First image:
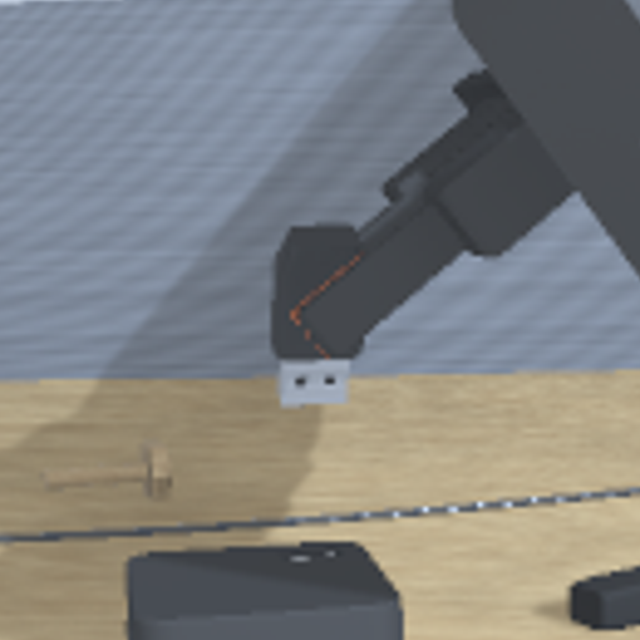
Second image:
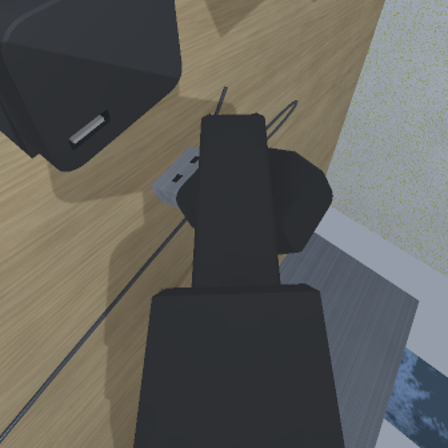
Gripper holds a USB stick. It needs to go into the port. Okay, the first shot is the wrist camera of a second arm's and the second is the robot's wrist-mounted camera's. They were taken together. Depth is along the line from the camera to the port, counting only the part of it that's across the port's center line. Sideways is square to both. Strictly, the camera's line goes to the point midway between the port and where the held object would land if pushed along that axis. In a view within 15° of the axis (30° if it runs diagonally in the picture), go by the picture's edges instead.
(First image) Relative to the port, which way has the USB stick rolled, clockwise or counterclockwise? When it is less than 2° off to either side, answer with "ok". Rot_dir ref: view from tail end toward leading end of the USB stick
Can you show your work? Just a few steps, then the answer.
Across its leading end, its midline runs from (279, 398) to (344, 396)
Matched to the port, that would run from (279, 398) to (344, 396)
So it's rolled about 0°
Answer: ok
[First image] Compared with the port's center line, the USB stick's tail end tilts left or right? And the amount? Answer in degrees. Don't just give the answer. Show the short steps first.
Leading end at (312, 397)
30 mm back along its center line: (322, 262)
If it were straight, that would be at (306, 232)
The difference has a component of 14.2 px right
At about 5.67 px/mm, that's 14.2 / 5.67 = 2.5 mm
Its tail end leans asin(2.5 / 30) = 5° that way, so its leading end points left
Answer: Right, 5°
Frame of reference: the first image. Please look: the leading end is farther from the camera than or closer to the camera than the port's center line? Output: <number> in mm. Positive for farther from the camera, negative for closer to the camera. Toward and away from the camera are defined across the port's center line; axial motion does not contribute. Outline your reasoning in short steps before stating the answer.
The first image: leading end at (312, 397), port at (311, 554)
The second image: leading end at (175, 172), port at (90, 129)
Let g be the gap along the axis, d the offset away from the first image's camera, and s the offset to the right in the first image
s ≈ 1.4 mm
In the first image it looks 28.5 mm out along the axis: 0.97 g + 0.24 d = 28.5
In the second image it looks -3.0 mm across the axis (down is positive): 0.47 d + 0.88 s = -3.0
Solving: g = 31.6 mm, d = -9.0 mm
Answer: -9.0
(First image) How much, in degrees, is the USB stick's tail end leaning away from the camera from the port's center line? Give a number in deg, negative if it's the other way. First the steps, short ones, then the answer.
If it were straight, the USB stick would be seen about 81° from end-on
It's seen about 50° from end-on
Its tail end leans 81 - 50 = 31° closer to the camera, so its leading end points farther from the camera
Answer: -31
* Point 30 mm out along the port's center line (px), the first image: (304, 398)
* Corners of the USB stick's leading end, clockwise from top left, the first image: (278, 390), (342, 388), (346, 403), (281, 406)
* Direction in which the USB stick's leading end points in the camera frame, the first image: [-0.14, 0.82, 0.55]
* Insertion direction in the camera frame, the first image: [0.02, 1.00, 0.06]
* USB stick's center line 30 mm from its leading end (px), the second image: (282, 202)
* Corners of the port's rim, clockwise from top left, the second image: (67, 139), (107, 108), (110, 120), (72, 151)
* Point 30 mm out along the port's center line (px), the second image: (174, 191)
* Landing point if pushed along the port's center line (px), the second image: (81, 106)
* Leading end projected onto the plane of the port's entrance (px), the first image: (319, 565)
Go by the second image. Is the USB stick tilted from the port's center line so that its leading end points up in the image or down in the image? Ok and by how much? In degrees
Down, 10°
